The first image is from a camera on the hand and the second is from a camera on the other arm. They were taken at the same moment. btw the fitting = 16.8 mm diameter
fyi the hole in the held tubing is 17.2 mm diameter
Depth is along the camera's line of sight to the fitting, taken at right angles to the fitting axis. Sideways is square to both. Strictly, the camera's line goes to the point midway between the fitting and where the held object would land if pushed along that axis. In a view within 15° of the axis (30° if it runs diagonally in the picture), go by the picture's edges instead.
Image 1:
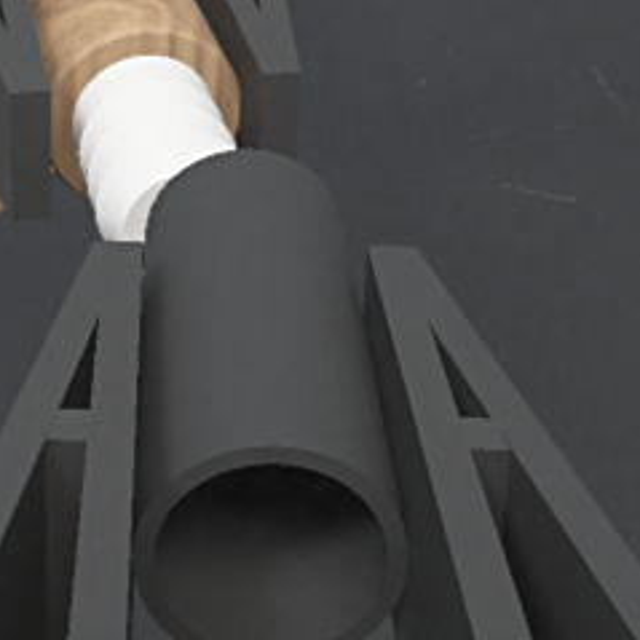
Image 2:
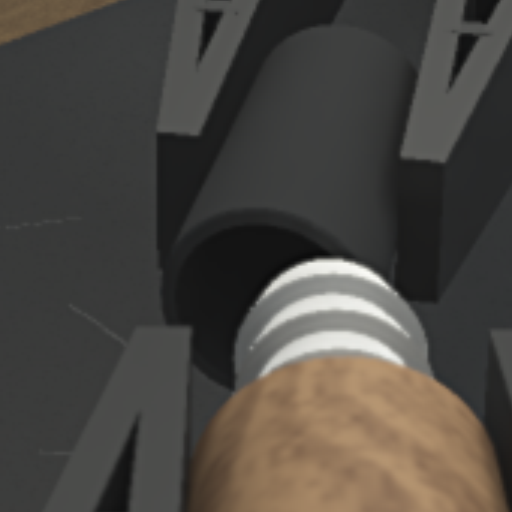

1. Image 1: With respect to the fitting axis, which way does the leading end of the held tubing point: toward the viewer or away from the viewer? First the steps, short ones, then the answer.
Leading end at (244, 236)
30 mm back along its center line: (260, 437)
If it were straight, that would be at (336, 439)
The difference has a component of 26.6 px toward the viewer
At about 9.61 px/mm, that's 26.6 / 9.61 = 2.8 mm
Its rear end leans asin(2.8 / 30) = 5° that way, so its leading end points away from the viewer
Answer: Away
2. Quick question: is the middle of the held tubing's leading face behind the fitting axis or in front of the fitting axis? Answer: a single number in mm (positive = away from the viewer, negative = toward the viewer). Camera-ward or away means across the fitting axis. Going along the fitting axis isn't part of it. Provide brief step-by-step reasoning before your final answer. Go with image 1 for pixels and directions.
Image 1: leading end at (244, 236), fitting at (185, 229)
Image 2: leading end at (266, 308), fitting at (328, 324)
Let g be the gap along the axis, d the offset away from image 1's camera, and s the offset to the right in image 1
s ≈ 5.1 mm
In image 1 it looks 2.9 mm out along the axis: 0.57 g + 0.82 d - 0.02 s = 2.9
In image 2 it looks 1.9 mm out along the axis: 0.53 g - 0.75 d + 0.39 s = 1.9
Solving: g = 2.5 mm, d = 1.9 mm
Answer: 1.9
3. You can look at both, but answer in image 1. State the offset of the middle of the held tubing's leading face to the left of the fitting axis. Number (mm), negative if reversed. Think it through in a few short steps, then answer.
Leading end at (244, 236), fitting at (185, 229)
Gap along the axis ≈ 2.5 mm
Pushed straight on, it lands at (238, 223)
Its miss has a component of 50.6 px to the right
Scale that way ≈ 9.83 px/mm
Offset = 50.6 / 9.83 = 5.1 mm
Answer: -5.1
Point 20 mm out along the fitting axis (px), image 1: (233, 352)
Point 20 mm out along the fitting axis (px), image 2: (318, 216)
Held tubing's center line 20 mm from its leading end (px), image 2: (304, 202)
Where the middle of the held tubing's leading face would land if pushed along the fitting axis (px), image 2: (266, 323)
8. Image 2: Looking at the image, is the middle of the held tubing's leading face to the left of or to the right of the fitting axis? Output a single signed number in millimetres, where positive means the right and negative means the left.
-5.5
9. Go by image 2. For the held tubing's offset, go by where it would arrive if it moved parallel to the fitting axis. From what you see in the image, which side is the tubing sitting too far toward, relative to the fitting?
The left
